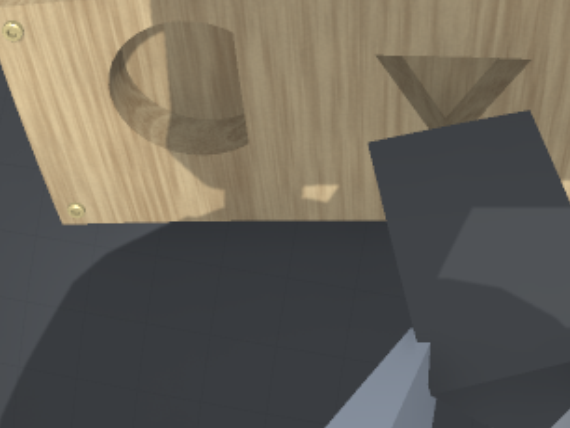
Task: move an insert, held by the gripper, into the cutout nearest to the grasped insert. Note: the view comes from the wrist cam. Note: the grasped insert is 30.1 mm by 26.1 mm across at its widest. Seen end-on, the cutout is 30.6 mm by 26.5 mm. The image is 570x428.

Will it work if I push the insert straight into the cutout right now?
Not yet. Tilt the insert's tail end 11.3 deg to the left, pivoting on its tip. Roll it 6.7 deg clockwise, as seen from its tail end. Shift the insert 0.001 m toward the viewer. Then guide it straight in.
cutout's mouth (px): [451, 91]
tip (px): [452, 159]
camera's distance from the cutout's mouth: 17.6 cm
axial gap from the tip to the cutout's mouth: 0.019 m
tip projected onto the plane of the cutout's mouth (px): [449, 95]
